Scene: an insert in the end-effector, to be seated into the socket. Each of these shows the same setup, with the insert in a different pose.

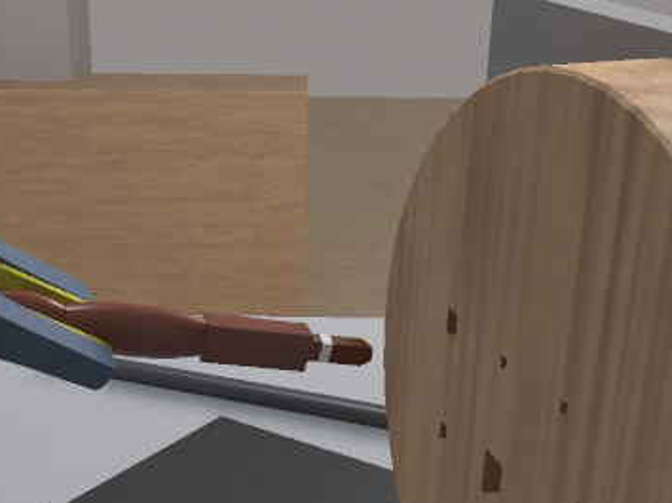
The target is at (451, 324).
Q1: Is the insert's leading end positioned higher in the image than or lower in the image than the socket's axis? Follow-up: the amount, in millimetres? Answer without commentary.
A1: 3.2 mm lower
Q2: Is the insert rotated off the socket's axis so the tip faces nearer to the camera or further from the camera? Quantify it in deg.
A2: 1° nearer
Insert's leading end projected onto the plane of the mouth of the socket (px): (450, 343)

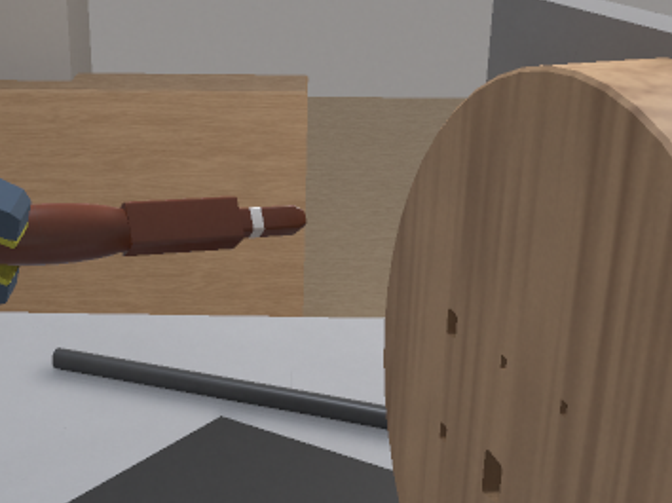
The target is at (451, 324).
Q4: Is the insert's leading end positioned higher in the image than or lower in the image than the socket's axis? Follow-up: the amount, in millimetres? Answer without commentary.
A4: 19.1 mm higher
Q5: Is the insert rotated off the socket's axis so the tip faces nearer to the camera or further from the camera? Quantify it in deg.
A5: 6° further
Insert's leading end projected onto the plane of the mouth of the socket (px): (466, 202)

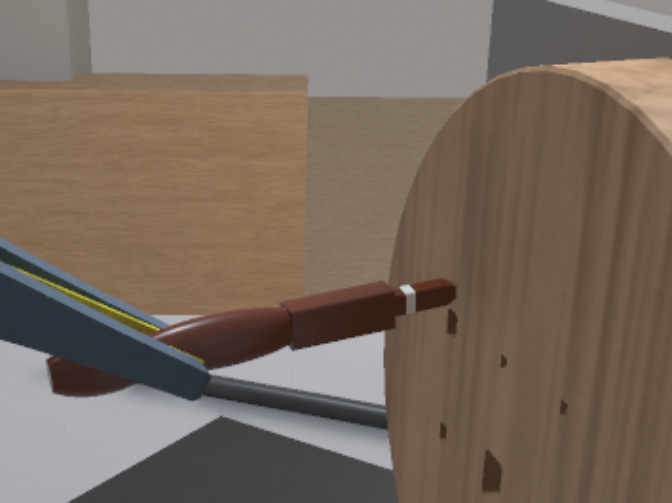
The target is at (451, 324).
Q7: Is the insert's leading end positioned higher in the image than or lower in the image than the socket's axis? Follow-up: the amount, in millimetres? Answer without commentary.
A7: 5.3 mm higher
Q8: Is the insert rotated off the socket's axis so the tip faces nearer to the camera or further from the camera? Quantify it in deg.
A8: 2° nearer
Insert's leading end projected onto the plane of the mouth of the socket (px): (468, 288)

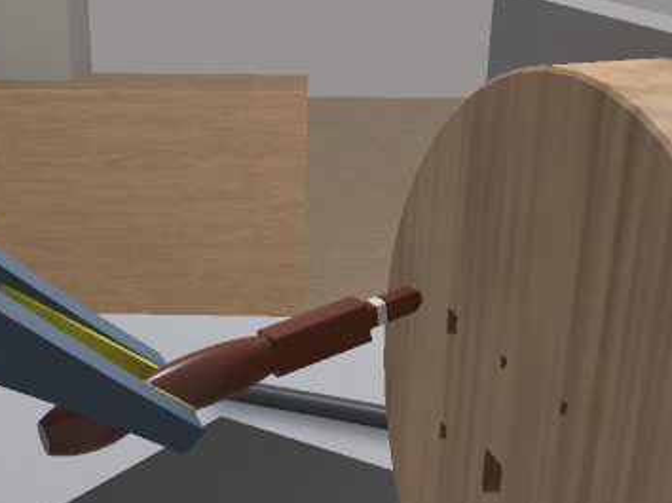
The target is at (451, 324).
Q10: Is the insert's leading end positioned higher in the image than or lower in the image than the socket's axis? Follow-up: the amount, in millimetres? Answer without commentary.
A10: 5.0 mm higher
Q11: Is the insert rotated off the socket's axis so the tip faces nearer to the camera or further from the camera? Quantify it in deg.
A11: 8° further
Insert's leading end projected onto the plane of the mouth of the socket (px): (461, 291)

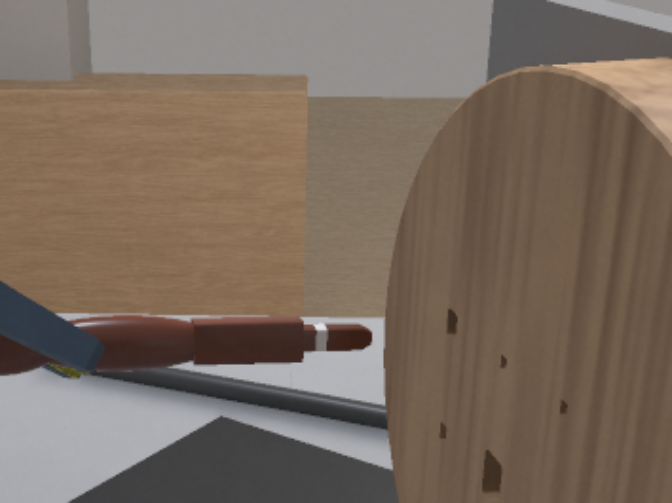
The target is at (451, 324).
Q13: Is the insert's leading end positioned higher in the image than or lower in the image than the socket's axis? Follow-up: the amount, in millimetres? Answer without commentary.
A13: 0.5 mm lower
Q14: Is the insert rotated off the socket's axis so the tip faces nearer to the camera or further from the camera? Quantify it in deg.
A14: 8° nearer
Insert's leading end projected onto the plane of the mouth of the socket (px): (462, 325)
